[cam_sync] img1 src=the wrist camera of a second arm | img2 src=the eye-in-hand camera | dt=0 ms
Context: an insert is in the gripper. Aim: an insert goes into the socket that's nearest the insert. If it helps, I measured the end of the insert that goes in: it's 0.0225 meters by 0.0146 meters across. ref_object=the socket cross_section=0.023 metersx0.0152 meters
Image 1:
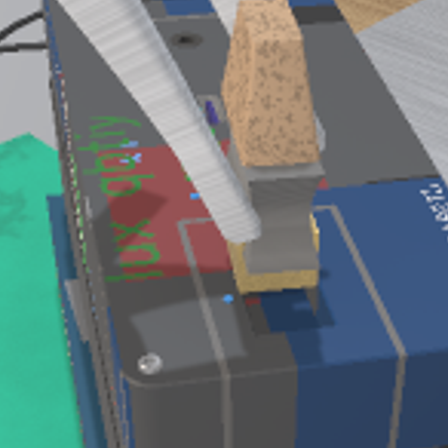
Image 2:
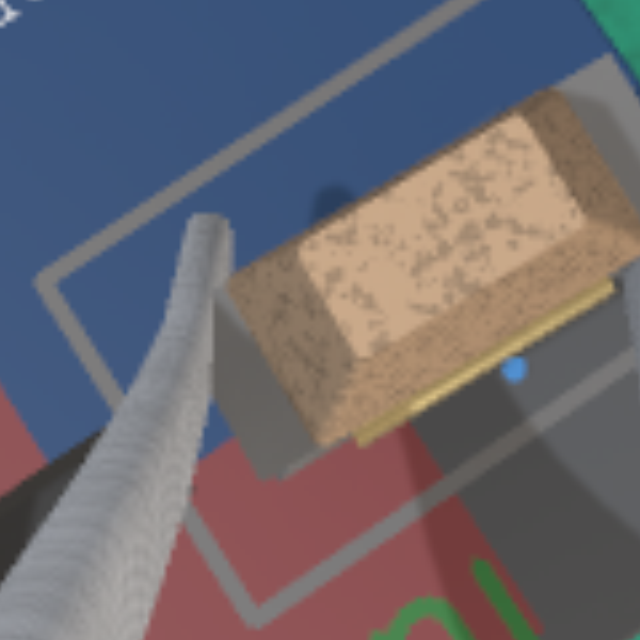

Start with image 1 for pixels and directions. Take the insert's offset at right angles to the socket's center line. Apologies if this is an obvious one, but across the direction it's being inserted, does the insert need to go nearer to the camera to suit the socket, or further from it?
nearer

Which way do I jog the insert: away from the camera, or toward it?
toward

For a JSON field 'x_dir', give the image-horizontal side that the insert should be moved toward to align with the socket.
right

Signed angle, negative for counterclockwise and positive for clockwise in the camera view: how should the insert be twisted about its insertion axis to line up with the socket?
-3°

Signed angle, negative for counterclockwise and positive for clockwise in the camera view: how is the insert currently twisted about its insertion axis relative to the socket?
3°

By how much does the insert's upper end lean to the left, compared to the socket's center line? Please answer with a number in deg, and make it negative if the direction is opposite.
0

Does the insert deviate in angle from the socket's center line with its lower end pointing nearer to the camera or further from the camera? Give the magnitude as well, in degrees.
0°

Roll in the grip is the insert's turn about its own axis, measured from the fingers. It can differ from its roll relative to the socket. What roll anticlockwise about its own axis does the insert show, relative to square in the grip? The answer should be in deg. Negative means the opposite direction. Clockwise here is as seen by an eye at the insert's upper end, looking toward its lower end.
31
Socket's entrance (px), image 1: [283, 293]
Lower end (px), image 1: [267, 256]
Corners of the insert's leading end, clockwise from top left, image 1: [224, 228], [293, 223], [314, 286], [239, 292]
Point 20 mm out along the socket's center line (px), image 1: [285, 202]
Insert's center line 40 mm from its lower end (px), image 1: [269, 53]
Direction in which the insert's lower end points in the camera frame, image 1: [-0.02, 0.70, 0.71]
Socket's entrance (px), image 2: [441, 260]
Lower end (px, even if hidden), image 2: [437, 294]
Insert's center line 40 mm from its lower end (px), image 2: [440, 244]
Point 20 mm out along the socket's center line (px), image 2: [441, 235]
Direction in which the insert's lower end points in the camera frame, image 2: [0.00, 0.25, 0.97]
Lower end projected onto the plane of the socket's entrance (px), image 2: [437, 301]
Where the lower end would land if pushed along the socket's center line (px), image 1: [267, 288]
